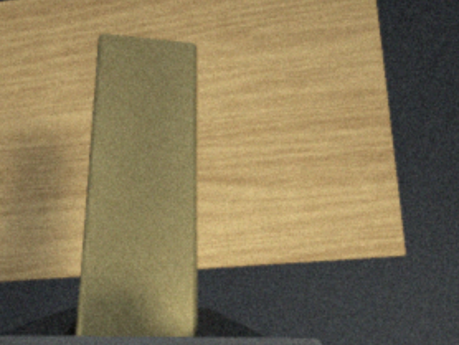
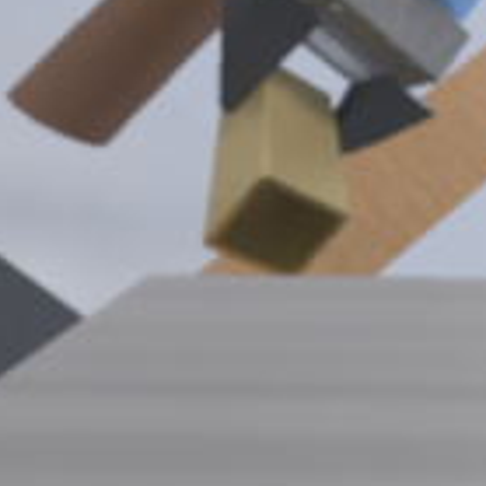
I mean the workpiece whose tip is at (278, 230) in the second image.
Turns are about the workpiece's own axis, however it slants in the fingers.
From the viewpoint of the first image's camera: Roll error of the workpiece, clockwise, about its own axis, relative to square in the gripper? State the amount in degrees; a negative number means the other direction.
8
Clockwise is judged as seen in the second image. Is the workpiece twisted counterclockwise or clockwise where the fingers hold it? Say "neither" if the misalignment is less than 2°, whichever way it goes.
counterclockwise
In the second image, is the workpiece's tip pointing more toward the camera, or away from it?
toward
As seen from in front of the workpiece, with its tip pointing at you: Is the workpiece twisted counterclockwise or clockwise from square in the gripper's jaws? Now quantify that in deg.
counterclockwise, 8°
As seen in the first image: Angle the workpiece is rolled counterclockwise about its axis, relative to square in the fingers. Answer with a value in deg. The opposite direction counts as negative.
-8
